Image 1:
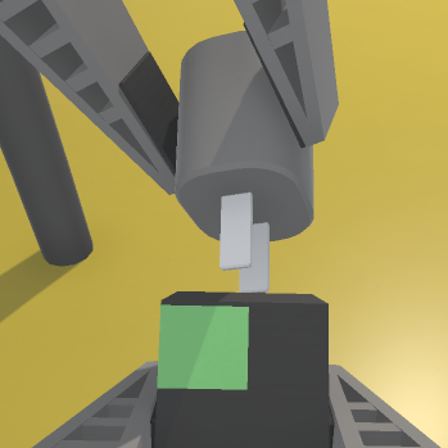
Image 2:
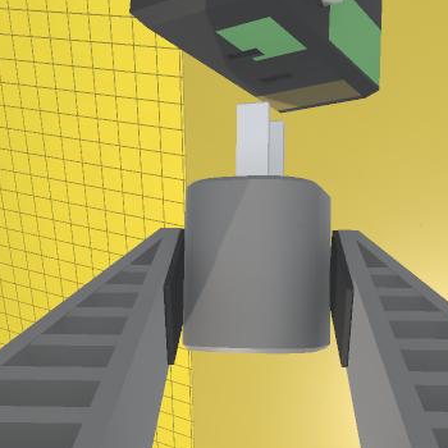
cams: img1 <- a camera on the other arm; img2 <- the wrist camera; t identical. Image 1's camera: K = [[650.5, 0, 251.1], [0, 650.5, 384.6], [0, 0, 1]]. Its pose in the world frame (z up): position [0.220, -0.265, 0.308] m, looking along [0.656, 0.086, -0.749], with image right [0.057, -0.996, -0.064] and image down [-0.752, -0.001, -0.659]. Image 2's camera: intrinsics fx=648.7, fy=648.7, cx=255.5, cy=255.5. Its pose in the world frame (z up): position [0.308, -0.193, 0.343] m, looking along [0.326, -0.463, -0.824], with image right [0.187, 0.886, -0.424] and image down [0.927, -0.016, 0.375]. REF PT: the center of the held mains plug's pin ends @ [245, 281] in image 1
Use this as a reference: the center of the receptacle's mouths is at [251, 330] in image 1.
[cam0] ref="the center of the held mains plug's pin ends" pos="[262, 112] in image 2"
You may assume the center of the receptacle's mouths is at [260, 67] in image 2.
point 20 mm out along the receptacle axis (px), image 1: [253, 238]
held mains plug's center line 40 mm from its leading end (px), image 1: [248, 114]
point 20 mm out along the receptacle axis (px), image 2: [255, 160]
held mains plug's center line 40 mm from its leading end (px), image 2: [259, 308]
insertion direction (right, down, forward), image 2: [0.06, -0.99, 0.14]
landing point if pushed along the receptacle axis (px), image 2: [264, 64]
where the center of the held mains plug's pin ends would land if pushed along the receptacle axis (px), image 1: [244, 329]

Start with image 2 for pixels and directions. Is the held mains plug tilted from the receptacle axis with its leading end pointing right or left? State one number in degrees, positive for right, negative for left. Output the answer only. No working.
-2.5

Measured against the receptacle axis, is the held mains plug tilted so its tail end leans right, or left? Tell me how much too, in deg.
right, 2.5°

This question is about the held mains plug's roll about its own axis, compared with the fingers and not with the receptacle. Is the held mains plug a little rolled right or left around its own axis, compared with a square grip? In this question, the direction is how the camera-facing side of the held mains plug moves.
left

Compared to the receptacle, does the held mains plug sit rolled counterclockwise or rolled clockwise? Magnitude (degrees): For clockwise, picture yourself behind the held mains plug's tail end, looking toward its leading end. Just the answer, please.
clockwise, 17.8°

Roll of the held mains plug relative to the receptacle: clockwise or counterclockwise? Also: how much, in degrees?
clockwise, 17.8°

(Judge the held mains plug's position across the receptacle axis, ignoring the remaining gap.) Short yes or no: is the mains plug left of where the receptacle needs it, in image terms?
No

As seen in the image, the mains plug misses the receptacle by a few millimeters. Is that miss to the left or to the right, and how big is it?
To the right, 0.8 mm

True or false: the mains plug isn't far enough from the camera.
True

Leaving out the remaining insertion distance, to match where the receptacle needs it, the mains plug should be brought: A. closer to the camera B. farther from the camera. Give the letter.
B

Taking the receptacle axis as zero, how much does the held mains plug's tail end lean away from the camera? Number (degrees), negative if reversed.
3.4

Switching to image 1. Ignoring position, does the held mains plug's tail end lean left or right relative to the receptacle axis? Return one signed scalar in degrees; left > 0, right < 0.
0.2

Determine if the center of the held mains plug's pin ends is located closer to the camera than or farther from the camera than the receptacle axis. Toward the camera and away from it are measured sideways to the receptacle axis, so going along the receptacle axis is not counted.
closer

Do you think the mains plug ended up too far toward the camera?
Yes
